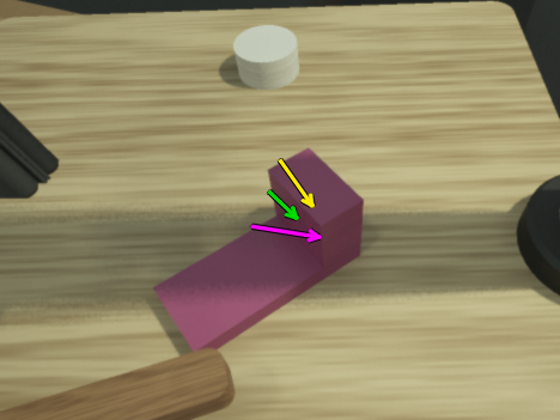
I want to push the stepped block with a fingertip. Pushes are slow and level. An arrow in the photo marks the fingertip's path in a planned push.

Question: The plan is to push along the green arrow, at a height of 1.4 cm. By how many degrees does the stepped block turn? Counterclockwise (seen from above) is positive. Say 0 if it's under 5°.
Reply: -18
